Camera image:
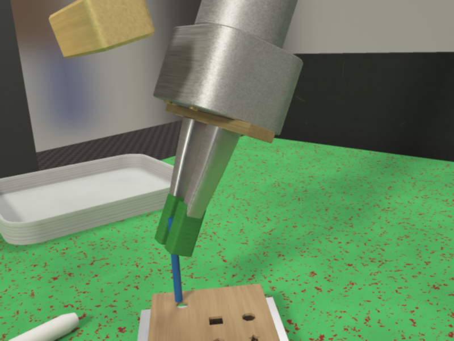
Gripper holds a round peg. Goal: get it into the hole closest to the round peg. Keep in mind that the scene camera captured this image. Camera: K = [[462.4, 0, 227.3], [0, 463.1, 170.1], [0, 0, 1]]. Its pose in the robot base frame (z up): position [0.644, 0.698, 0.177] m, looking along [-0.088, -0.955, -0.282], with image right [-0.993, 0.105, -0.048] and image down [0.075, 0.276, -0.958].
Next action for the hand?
Tilt the round peg's top 3° towards the camera, pivoting on its tip. Move the round peg 2 mm right and 4 mm towards the camera. Then slide it straight in.
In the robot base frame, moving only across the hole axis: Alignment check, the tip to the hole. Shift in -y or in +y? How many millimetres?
+y, 4 mm
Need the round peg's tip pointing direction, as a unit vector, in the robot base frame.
[0.00, 0.05, -1.00]
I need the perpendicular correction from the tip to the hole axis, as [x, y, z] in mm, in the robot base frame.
[-2.0, 4.1, 0.0]
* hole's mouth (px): (182, 304)
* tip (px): (178, 300)
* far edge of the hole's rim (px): (182, 301)
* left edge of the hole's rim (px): (176, 305)
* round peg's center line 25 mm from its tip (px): (175, 262)
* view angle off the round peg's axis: 62°
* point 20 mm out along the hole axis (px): (179, 274)
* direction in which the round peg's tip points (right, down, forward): [0.06, 0.97, 0.23]
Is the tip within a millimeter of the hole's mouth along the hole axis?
yes
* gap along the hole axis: 0 mm
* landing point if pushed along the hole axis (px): (178, 301)
